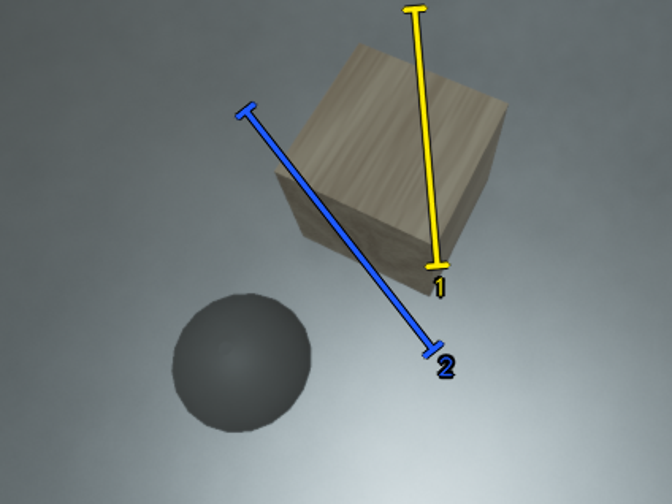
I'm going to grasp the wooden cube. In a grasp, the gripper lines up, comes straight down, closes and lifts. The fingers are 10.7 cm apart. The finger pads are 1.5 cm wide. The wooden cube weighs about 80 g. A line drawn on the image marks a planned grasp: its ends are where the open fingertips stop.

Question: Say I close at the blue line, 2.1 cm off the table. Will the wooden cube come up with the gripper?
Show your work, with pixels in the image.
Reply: Open fingertips: (245, 110) and (433, 349)
Way in: clear.
The fingers overlap it by 3.0 cm from their tips.
Width at the pads: 5.5 cm
Once gripped, the pads press on it about 10° from head-on.
Weight: about 80 g
Center of mass: (396, 176), 2.5 cm horizontally from the middle of where it's gripped
The pads can hold that.
Answer: Yes.
